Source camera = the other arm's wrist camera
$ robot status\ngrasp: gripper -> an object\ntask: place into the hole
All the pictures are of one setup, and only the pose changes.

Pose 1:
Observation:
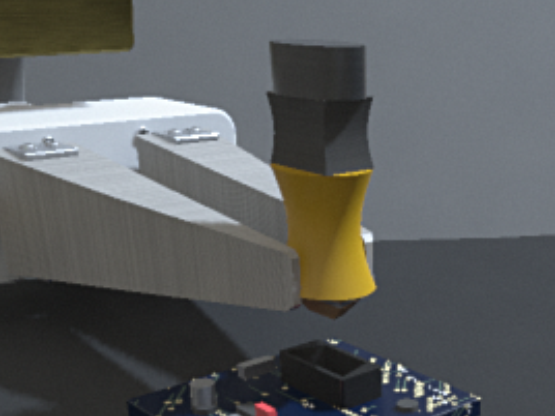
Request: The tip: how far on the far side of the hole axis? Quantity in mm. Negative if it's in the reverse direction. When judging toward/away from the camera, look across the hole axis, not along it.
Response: 0

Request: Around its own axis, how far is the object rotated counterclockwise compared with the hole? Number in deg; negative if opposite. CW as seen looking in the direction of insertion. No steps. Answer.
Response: 0.0

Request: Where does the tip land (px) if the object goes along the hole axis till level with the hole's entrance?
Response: (329, 358)

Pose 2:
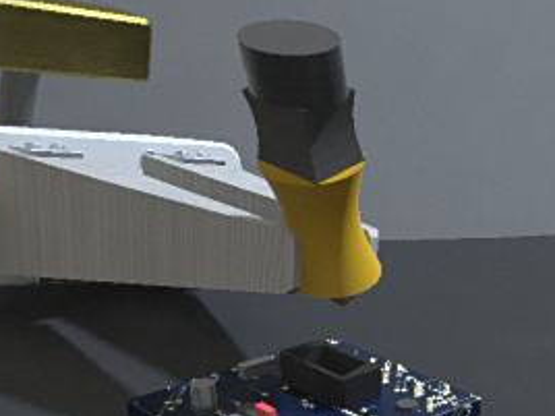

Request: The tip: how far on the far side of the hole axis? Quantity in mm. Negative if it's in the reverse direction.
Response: -1

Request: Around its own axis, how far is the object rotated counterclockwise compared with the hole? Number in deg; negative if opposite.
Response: 0.0

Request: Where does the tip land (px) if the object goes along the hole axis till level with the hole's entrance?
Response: (338, 359)

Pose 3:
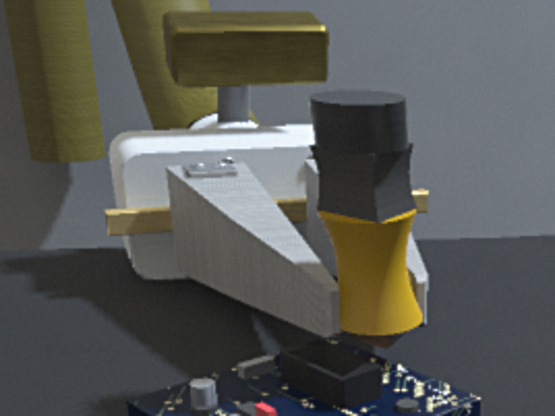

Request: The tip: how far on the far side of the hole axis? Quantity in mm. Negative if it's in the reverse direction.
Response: 10

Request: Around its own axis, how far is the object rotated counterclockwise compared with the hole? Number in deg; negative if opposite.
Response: 5.3

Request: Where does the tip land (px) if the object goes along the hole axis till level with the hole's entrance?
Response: (378, 344)

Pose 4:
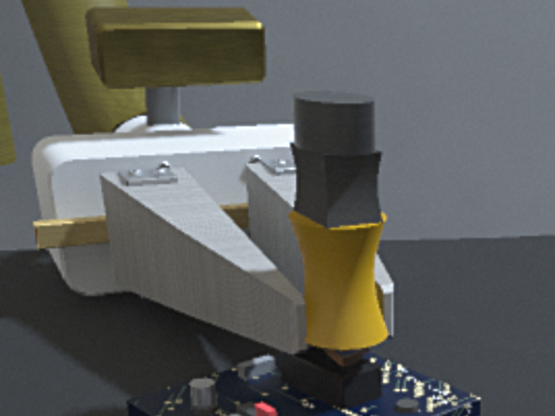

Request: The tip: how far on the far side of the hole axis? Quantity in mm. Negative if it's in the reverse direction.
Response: -4

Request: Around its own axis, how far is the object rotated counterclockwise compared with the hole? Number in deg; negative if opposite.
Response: -15.9

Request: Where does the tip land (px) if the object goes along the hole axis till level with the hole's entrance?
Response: (342, 364)

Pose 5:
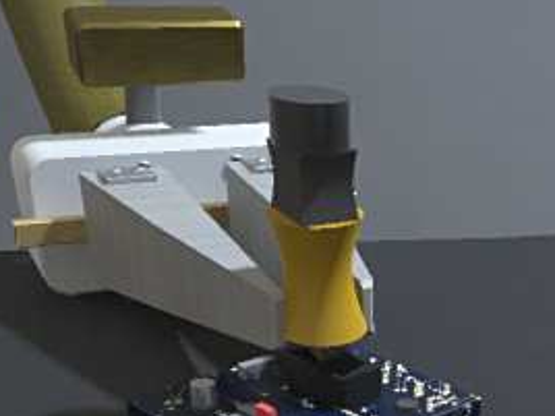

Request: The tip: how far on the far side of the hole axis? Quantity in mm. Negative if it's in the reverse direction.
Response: -1

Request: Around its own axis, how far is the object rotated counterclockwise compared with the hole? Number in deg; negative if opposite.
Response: -16.1

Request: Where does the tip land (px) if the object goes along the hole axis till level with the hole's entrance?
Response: (322, 360)

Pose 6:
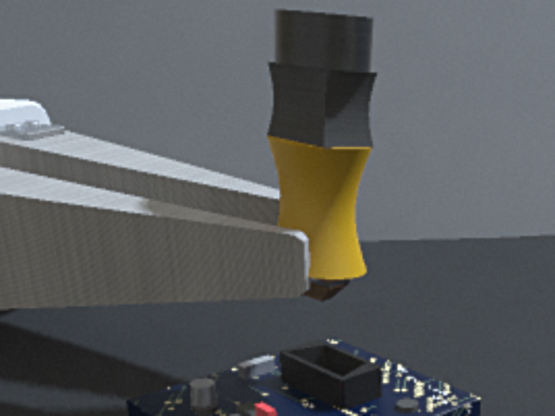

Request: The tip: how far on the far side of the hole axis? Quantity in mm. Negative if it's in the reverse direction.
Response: -5

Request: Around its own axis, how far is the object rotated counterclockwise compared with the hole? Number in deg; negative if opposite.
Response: -0.2

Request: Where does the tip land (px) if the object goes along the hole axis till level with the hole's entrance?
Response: (318, 365)

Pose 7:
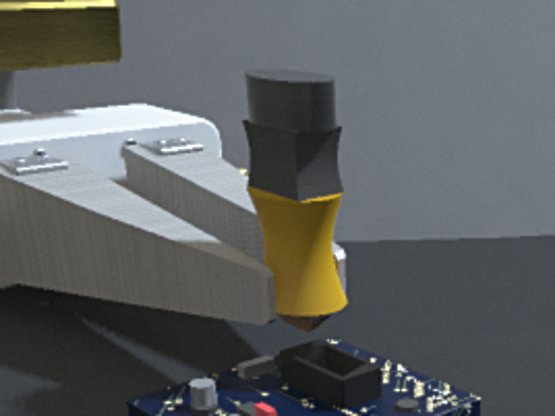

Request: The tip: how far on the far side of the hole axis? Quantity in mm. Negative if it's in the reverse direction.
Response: 15

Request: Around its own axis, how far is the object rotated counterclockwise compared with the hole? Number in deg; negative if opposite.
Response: 0.0

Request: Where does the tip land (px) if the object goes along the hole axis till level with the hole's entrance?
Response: (303, 341)

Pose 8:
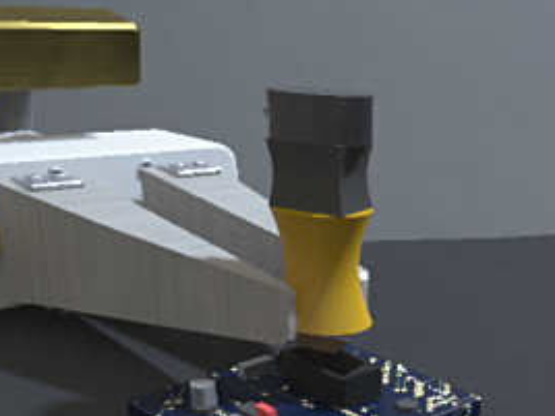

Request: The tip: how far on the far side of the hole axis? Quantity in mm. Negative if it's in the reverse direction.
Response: 4

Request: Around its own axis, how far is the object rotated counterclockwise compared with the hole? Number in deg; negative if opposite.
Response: 18.7

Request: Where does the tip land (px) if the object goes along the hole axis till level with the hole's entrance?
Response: (322, 353)
